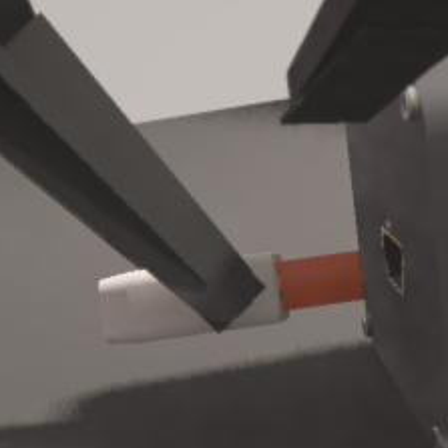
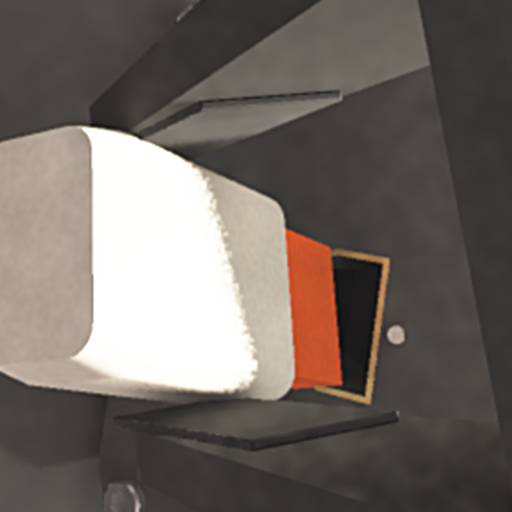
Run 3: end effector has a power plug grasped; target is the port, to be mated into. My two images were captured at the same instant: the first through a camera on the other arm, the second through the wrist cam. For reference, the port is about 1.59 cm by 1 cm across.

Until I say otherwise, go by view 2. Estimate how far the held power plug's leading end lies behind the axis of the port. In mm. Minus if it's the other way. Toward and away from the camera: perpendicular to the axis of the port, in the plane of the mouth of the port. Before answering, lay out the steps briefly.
View 2: tip at (298, 319), port at (336, 321)
View 1: tip at (361, 275), port at (393, 261)
Let g be the gap along the axis, d the offset away from view 2's camera, and s the offset downward in view 2
s ≈ -0.5 mm
In view 2 it looks 4.3 mm out along the axis: 0.4 g + 0.92 d = 4.3
In view 1 it looks 6.7 mm out along the axis: 0.98 g - 0.2 s = 6.7
Solving: g = 6.7 mm, d = 1.7 mm
=> 1.7
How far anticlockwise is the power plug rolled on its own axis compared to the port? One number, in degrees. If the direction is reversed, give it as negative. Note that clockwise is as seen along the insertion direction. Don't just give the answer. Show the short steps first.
Across its tip, its midline runs from (293, 253) to (303, 388)
Matched to the port, that would run from (311, 253) to (284, 386)
So it's rolled about 17° anticlockwise
=> 17
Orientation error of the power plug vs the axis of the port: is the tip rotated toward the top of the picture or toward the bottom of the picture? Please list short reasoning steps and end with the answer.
Tip at (298, 319)
50 mm back along its center line: (36, 245)
If it were straight, that would be at (32, 337)
The difference has a component of 91.7 px toward the top of the picture
At about 12.4 px/mm, that's 91.7 / 12.4 = 7.4 mm
Its back end leans asin(7.4 / 50) = 9° that way, so its tip points toward the bottom of the picture
=> Down
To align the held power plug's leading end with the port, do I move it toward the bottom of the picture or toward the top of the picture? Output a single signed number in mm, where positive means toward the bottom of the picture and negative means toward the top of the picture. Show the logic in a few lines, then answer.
Tip at (298, 319), port at (336, 321)
Gap along the axis ≈ 6.7 mm
Pushed straight in, it lands at (322, 317)
Its miss has a component of 4.6 px toward the top of the picture
Scale that way ≈ 8.39 px/mm
Offset = 4.6 / 8.39 = 0.5 mm
=> 0.5
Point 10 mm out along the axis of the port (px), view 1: (344, 269)
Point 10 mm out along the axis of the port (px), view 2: (300, 324)
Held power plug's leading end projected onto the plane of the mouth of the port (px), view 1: (394, 270)
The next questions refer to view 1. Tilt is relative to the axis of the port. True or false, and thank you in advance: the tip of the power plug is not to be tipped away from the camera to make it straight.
False
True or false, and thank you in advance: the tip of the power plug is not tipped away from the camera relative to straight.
True
